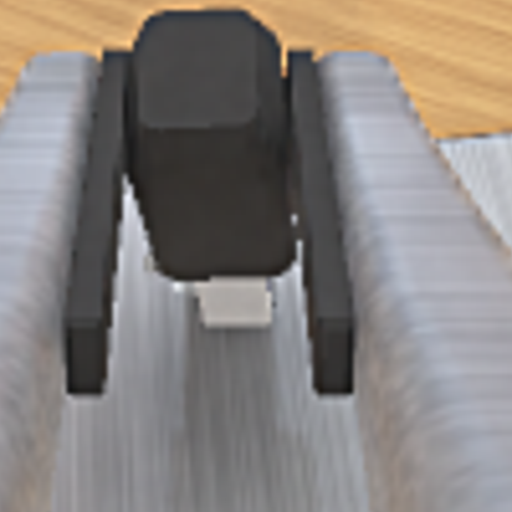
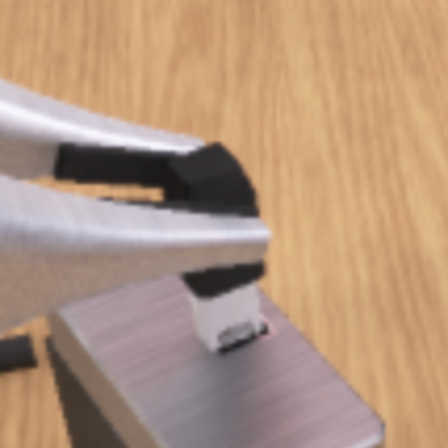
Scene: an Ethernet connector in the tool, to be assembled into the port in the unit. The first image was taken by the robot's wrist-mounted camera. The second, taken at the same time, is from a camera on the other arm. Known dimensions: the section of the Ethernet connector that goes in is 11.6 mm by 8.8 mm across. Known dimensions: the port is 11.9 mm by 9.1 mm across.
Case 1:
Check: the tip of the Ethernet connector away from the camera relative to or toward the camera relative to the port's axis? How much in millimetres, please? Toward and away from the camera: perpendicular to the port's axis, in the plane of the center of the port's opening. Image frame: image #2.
Toward, 1.3 mm
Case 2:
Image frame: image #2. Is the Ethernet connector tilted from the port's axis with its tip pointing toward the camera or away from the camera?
Toward
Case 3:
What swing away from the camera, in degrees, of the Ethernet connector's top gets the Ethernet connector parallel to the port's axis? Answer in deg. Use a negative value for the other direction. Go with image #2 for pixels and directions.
-3
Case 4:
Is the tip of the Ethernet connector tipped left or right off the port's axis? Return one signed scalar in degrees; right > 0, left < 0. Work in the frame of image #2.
3
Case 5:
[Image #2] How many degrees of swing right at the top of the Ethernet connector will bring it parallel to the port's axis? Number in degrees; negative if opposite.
3
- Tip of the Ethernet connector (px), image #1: (238, 267)
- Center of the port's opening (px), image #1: (232, 254)
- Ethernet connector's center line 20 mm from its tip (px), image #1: (220, 177)
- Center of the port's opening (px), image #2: (238, 333)
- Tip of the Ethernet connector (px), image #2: (229, 332)
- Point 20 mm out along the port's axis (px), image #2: (233, 256)
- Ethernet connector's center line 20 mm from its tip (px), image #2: (217, 251)
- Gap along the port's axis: 1.6 mm
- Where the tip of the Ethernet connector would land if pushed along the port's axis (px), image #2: (230, 338)
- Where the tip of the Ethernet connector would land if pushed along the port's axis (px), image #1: (238, 274)
